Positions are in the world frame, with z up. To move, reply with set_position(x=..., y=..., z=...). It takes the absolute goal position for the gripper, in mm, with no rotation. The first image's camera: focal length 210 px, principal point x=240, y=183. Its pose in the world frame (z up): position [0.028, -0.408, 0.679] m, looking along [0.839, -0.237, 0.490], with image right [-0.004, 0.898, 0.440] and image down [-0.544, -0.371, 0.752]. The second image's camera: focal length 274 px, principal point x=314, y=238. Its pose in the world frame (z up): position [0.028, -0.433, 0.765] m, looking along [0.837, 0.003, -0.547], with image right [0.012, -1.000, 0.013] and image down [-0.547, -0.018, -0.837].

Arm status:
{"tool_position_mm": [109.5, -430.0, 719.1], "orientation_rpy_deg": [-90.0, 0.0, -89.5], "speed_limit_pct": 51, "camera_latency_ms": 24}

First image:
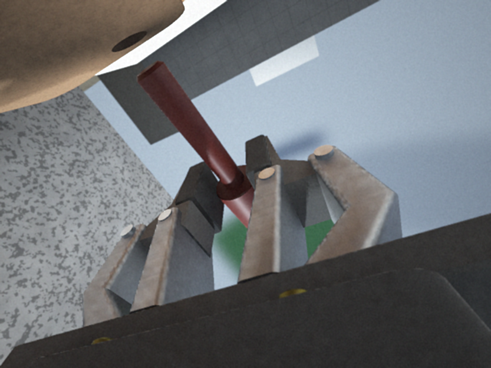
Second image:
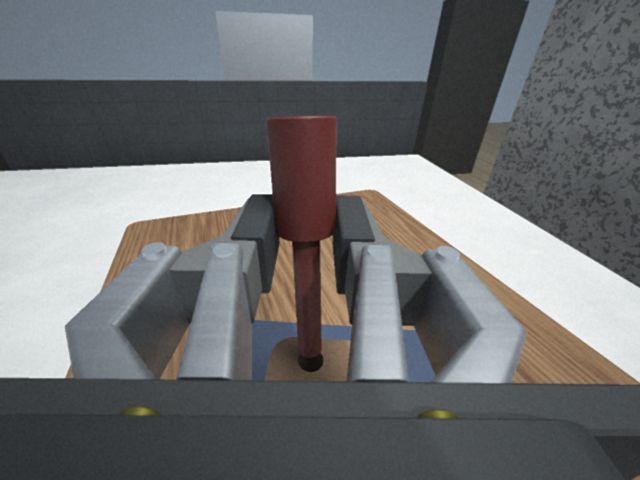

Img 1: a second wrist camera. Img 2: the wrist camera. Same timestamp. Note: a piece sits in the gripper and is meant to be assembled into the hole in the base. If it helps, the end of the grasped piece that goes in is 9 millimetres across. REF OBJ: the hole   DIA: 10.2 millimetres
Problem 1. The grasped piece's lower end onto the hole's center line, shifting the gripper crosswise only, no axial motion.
set_position(x=109.9, y=-430.3, z=719.1)
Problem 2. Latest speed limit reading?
51%
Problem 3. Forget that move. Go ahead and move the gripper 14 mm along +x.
set_position(x=123.5, y=-430.0, z=719.1)
